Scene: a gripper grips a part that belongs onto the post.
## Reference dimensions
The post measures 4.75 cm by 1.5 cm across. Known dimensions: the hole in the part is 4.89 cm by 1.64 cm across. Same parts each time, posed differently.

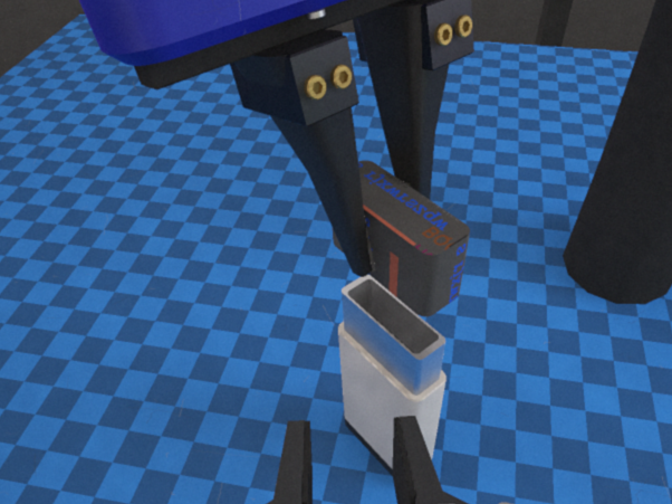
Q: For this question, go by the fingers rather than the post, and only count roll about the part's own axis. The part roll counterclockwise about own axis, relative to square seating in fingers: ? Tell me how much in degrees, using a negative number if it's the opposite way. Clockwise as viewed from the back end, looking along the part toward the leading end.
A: 0
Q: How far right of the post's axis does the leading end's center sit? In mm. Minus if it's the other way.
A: 0.0
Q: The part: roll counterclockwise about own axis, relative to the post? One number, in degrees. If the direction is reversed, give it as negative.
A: 0
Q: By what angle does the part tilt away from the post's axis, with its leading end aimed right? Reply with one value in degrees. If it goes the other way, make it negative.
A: 0

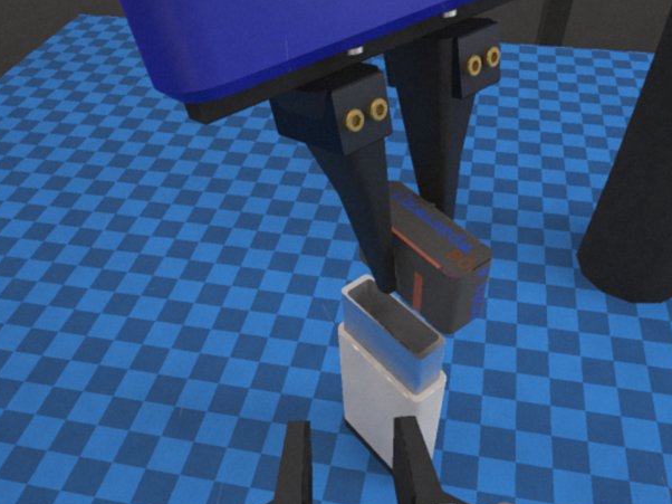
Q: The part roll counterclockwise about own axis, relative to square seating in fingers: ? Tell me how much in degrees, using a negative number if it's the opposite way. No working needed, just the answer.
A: -3
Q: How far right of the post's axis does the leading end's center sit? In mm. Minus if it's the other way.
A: 9.1
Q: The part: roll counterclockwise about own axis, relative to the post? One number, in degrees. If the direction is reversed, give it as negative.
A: -3
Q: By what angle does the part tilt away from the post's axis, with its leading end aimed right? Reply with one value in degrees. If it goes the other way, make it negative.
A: 0

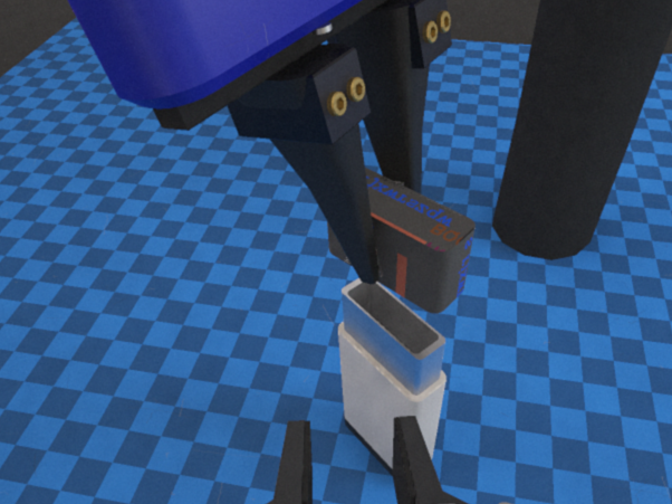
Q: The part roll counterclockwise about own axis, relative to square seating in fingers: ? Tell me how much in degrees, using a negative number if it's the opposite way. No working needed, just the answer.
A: -7
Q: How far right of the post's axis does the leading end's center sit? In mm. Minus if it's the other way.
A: 0.3
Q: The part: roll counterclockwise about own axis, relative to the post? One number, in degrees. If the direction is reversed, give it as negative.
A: 9
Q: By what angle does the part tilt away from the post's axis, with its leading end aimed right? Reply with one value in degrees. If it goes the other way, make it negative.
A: 0

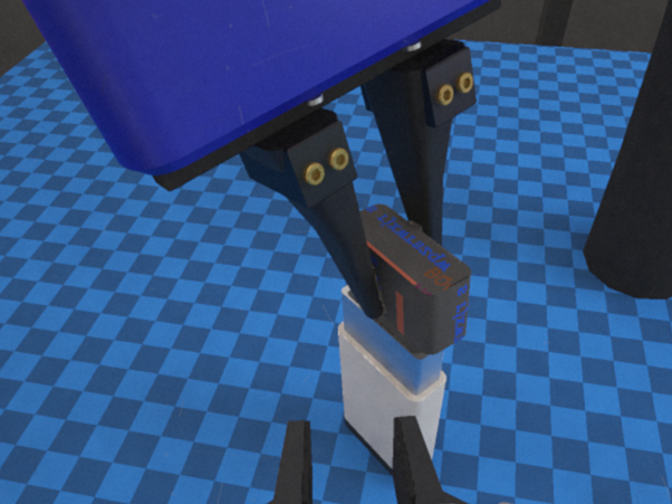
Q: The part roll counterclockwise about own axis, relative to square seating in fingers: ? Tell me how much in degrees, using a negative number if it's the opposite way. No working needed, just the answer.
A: -5
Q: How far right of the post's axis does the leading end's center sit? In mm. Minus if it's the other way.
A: 4.8
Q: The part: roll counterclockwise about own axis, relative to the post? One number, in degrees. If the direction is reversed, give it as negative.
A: -6
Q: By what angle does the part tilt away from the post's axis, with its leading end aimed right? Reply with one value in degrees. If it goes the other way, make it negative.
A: 4

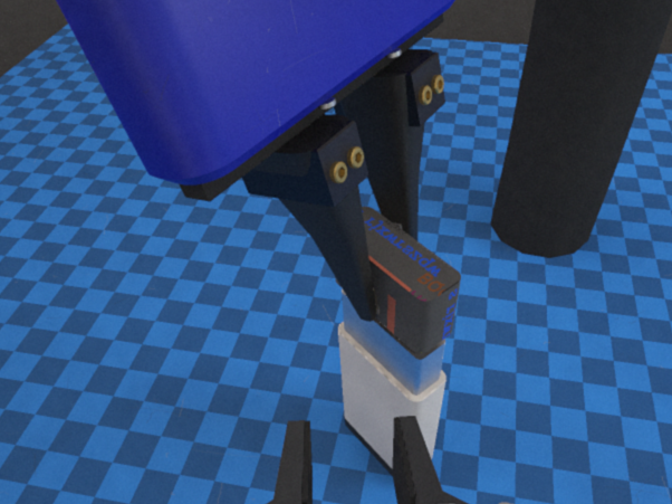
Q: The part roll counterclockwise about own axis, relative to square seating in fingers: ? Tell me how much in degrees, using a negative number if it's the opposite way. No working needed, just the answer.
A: -17
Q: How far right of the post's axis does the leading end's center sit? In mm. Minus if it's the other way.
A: -0.3
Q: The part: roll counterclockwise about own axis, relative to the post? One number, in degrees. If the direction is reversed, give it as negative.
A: 0
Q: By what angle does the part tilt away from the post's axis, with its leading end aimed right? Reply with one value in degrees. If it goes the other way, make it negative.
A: 0

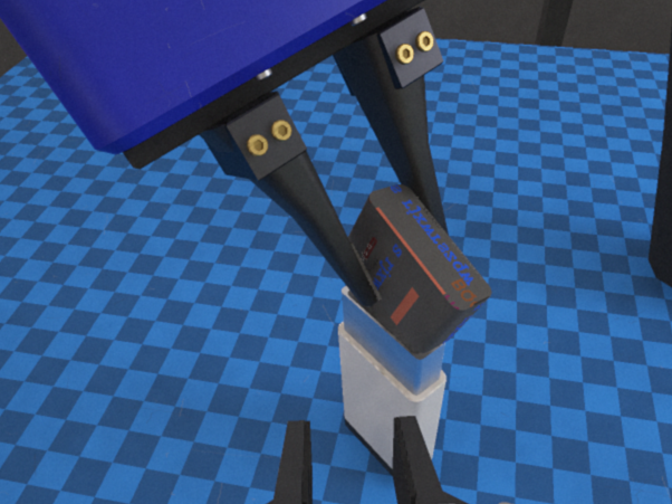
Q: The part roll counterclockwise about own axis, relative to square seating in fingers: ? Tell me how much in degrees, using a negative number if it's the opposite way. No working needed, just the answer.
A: -6
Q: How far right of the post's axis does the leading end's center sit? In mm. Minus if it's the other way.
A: 1.4
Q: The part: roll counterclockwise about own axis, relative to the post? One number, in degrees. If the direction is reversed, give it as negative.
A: -3
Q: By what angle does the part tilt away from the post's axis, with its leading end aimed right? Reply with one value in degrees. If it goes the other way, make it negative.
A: -21

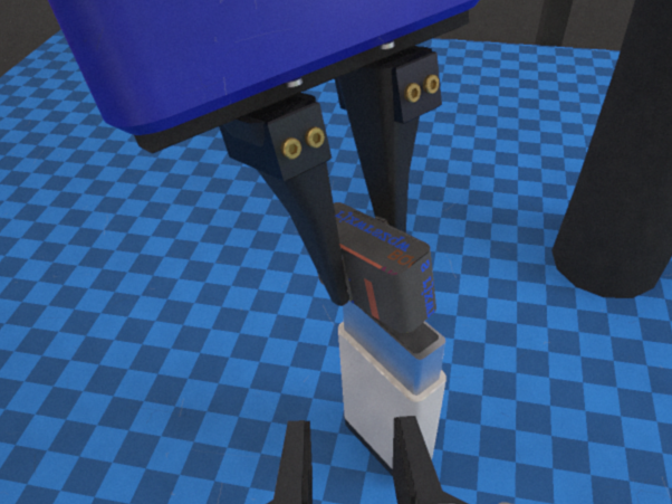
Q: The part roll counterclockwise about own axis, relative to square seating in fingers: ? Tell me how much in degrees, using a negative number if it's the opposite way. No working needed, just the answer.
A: 3
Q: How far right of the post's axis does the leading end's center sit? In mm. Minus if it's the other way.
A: -6.6
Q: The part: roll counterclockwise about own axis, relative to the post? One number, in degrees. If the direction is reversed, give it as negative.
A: 4
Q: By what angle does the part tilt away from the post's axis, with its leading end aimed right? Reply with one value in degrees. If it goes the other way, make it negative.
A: 9

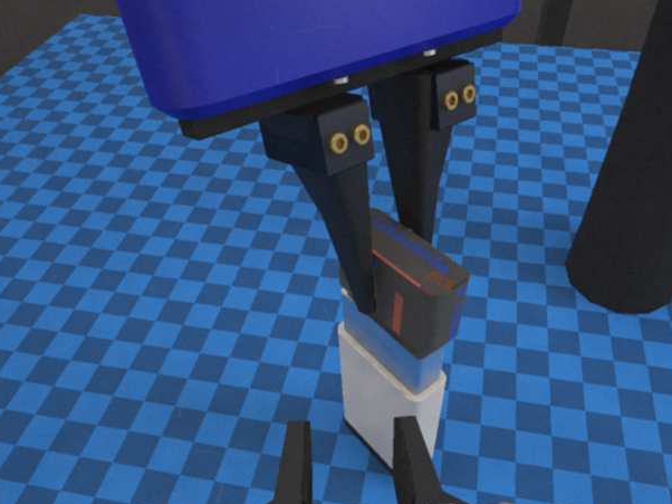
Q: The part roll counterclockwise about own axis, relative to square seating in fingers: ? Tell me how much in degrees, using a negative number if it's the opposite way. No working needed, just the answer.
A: 0
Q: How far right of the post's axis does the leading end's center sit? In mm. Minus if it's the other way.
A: 1.6
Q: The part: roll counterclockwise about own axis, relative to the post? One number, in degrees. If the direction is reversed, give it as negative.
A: 0
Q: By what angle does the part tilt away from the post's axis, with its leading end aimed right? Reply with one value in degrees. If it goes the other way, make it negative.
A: -2
